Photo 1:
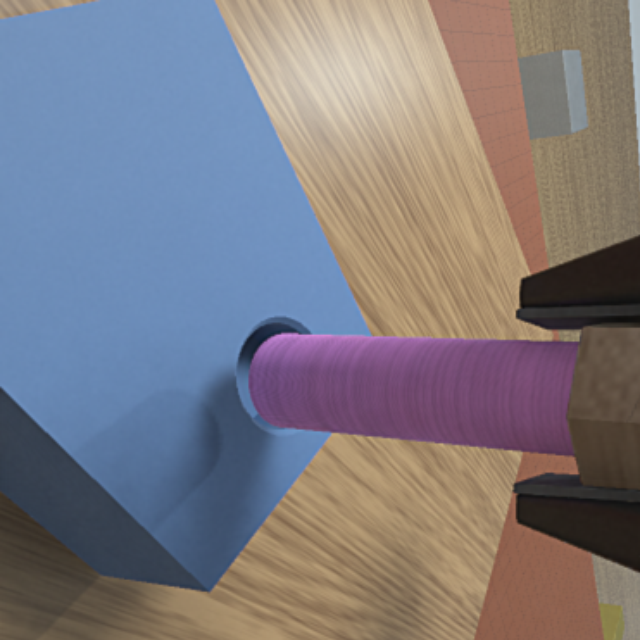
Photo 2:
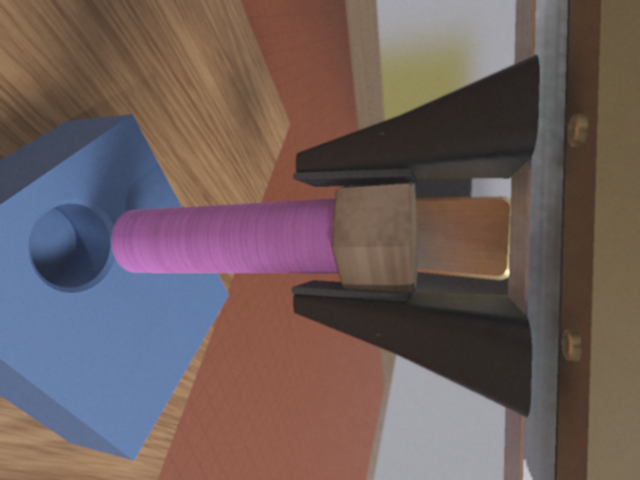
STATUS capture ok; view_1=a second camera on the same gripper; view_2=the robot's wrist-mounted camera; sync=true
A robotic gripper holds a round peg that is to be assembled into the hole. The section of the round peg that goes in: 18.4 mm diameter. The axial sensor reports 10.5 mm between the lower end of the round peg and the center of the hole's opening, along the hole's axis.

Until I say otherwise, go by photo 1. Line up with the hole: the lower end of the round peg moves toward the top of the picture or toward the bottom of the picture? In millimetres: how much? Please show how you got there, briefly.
Tip at [288, 381], hole at [285, 376]
Gap along the axis ≈ 10.5 mm
Pushed straight in, it lands at [246, 380]
Its miss has a component of 4.5 px toward the bottom of the picture
Scale that way ≈ 4.77 px/mm
Offset = 4.5 / 4.77 = 0.9 mm
=> Up, 0.9 mm
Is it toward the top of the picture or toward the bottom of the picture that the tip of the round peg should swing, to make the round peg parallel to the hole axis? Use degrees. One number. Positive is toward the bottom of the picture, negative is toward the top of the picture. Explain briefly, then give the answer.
Tip at [288, 381]
50 mm back along its center line: [521, 395]
If it were straight, that would be at [526, 382]
The difference has a component of 12.9 px toward the bottom of the picture
At about 5.99 px/mm, that's 12.9 / 5.99 = 2.2 mm
Its rear end leans asin(2.2 / 50) = 3° that way, so its tip points toward the top of the picture
=> 3
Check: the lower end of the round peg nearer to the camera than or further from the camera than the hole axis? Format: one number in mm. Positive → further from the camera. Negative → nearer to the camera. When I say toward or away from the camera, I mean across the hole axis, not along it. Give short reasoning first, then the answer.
Photo 1: tip at [288, 381], hole at [285, 376]
Photo 2: tip at [137, 241], hole at [77, 245]
Let g be the gap along the axis, d the offset away from photo 1's camera, and s the offset downward in photo 1
s ≈ 0.9 mm
In photo 1 it looks 0.5 mm out along the axis: 0.73 g + 0.69 d = 0.5
In photo 2 it looks 14.6 mm out along the axis: 0.62 g - 0.78 d - 0.08 s = 14.6
Solving: g = 10.5 mm, d = -10.4 mm
=> -10.4
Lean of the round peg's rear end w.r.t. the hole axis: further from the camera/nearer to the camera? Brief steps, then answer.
If it were straight, the round peg would be seen about 47° from end-on
It's seen about 45° from end-on
Its rear end leans 47 - 45 = 2° nearer to the camera, so its tip points further from the camera
=> Nearer
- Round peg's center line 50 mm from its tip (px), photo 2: [297, 236]
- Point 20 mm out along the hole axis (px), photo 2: [134, 247]
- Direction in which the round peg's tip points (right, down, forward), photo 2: [-0.95, 0.02, 0.30]
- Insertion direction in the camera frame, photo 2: [-0.94, -0.02, 0.33]
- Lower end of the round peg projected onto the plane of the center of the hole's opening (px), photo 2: [110, 240]
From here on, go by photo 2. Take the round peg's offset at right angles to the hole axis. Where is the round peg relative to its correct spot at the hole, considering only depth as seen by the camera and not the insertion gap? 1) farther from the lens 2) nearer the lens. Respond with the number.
1
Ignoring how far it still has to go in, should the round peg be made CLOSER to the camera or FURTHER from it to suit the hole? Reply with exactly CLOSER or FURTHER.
CLOSER
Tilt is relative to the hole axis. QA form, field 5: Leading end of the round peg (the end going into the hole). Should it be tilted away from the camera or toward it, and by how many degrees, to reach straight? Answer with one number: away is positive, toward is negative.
2°
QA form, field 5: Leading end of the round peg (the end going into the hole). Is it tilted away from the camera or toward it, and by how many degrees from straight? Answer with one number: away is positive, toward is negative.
-2°
